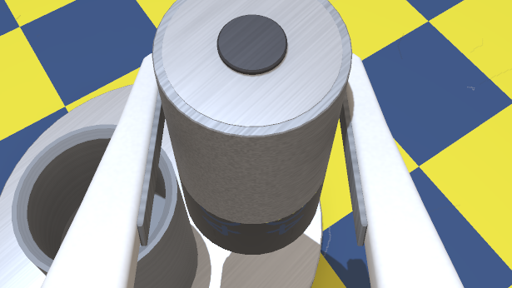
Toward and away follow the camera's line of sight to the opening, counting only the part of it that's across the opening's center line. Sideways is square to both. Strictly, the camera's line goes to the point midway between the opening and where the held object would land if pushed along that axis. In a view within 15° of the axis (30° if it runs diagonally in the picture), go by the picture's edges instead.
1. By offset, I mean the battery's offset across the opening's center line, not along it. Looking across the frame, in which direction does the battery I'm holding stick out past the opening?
To the right.
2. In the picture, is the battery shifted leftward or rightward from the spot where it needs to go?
It's shifted rightward.
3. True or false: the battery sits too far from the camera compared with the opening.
False
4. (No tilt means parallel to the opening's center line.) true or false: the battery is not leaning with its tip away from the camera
false
